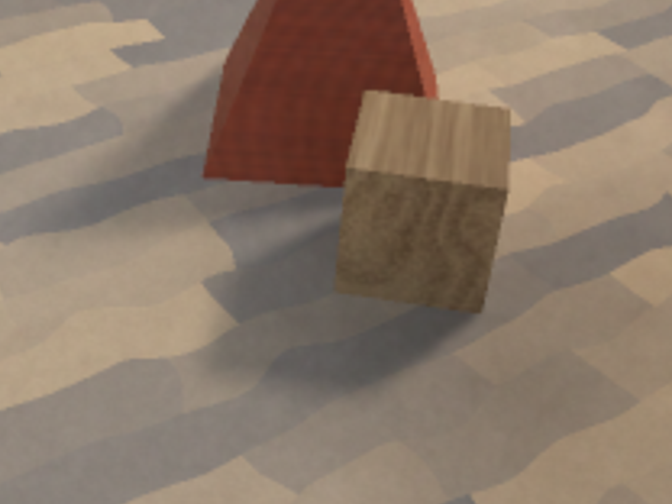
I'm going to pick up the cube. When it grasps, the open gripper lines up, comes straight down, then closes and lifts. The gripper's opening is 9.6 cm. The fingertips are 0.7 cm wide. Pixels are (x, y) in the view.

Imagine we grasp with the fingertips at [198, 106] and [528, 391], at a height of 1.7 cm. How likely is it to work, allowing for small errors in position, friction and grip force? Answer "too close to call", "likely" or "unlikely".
unlikely
